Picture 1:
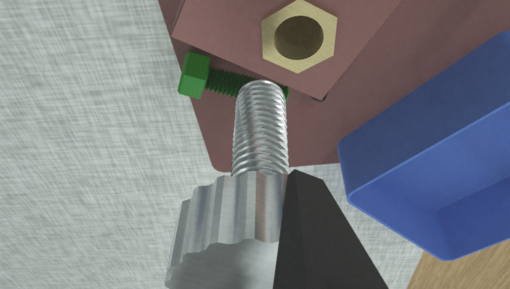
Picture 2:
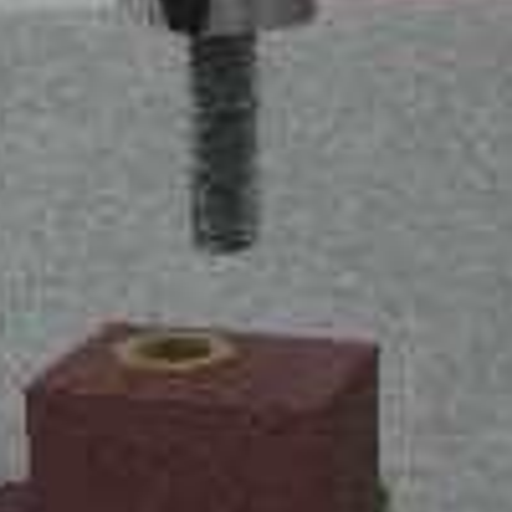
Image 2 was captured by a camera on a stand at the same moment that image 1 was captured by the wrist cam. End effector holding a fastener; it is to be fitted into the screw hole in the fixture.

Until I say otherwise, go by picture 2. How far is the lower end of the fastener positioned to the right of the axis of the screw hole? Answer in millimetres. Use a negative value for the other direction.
+14
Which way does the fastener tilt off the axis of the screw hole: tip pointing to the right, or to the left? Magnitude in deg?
left, 1 deg
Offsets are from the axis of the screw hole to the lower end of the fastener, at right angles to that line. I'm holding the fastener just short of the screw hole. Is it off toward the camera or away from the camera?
It's off away from the camera.
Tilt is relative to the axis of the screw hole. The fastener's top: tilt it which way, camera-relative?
Away from the camera.
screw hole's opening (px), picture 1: [298, 38]
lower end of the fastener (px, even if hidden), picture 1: [260, 98]
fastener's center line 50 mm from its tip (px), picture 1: [259, 195]
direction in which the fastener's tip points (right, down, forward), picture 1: [0.02, -0.69, 0.72]
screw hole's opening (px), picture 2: [174, 350]
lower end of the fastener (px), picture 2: [224, 245]
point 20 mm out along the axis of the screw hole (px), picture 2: [171, 276]
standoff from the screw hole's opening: 24 mm
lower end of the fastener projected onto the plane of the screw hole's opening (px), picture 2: [227, 332]
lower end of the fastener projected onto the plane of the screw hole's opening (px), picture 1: [260, 64]
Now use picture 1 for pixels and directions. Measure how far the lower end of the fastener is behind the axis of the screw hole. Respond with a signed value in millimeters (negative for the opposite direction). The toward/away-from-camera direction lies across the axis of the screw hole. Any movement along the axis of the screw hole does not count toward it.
+11
